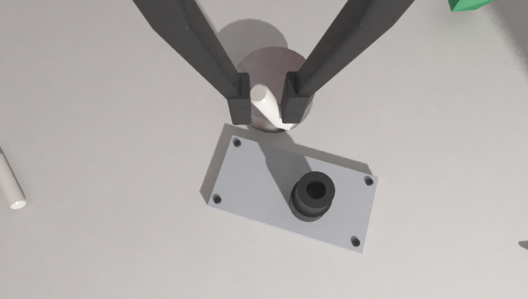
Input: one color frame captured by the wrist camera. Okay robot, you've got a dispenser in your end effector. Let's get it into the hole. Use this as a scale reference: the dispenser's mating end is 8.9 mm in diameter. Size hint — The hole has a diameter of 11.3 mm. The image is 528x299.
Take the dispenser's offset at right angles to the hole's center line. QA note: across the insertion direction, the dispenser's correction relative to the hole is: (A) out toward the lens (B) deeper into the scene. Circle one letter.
A
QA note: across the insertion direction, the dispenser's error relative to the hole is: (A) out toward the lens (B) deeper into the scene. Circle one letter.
B
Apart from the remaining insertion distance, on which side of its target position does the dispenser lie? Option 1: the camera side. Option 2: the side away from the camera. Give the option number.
2
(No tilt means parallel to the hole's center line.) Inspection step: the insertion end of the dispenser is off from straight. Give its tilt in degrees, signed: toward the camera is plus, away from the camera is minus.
-13°
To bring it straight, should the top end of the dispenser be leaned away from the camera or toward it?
Lean it 13 degrees away from the camera.
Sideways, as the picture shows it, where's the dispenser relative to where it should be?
Too far left
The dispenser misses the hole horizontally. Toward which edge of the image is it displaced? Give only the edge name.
left
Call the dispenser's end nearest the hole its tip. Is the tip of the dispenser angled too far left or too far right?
Too far right
